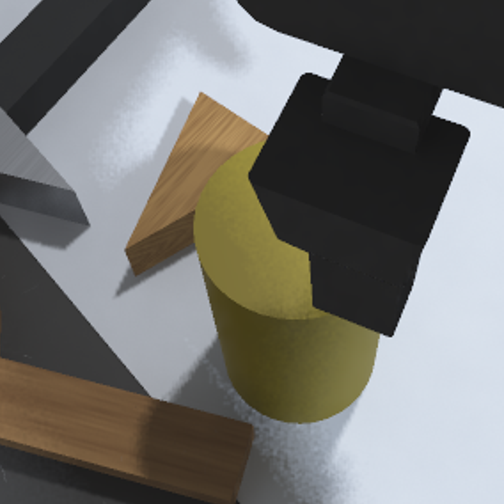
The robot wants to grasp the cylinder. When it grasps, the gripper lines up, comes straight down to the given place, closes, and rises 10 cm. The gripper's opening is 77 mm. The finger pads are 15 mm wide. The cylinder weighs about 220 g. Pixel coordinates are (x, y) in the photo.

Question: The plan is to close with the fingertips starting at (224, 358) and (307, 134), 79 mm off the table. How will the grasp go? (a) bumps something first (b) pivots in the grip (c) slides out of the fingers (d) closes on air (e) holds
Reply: e
